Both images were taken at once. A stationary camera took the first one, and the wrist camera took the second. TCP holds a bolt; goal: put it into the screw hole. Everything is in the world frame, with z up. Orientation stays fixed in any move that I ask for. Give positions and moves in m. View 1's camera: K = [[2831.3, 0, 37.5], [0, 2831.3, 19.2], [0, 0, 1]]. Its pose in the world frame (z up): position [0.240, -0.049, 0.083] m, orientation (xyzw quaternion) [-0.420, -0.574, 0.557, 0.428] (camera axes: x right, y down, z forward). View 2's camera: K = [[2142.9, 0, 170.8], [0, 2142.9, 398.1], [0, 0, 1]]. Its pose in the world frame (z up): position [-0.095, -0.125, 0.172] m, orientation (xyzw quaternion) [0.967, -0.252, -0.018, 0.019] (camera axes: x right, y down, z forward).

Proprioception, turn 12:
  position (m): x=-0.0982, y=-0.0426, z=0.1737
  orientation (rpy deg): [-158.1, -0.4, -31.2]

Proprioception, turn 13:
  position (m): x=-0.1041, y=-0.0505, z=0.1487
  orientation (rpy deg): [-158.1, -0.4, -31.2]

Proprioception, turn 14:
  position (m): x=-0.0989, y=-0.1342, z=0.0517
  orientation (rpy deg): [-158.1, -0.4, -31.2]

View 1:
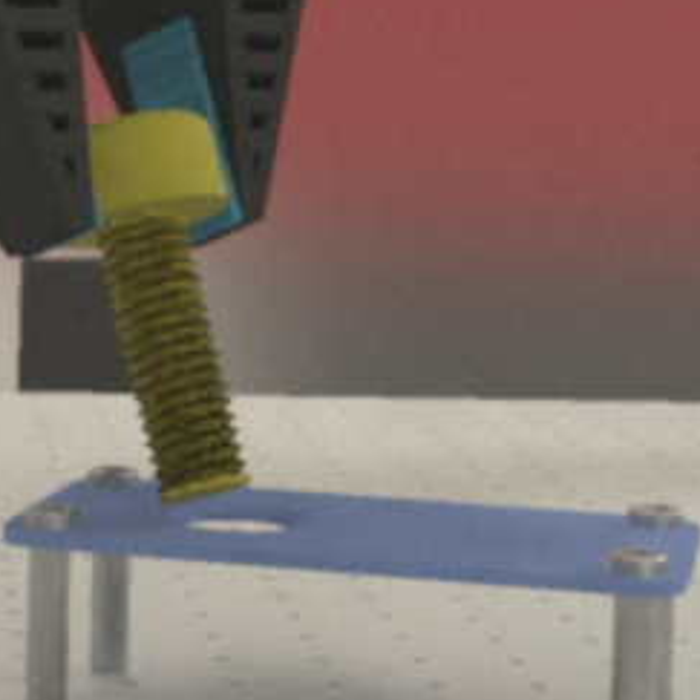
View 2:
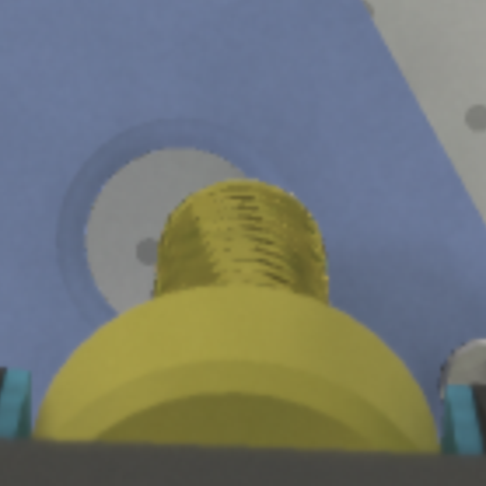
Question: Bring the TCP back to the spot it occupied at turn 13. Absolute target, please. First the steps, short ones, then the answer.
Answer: Now at x=-0.0989, y=-0.1342, z=0.0517
Move by x=-0.0052, y=0.0837, z=0.0970
x: -0.0989 - 0.0052 = -0.1041
y: -0.1342 + 0.0837 = -0.0505
z: 0.0517 + 0.0970 = 0.1487
Answer: x=-0.1041, y=-0.0505, z=0.1487
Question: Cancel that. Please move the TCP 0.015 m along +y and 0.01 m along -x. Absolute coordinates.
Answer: x=-0.1089, y=-0.1192, z=0.0517
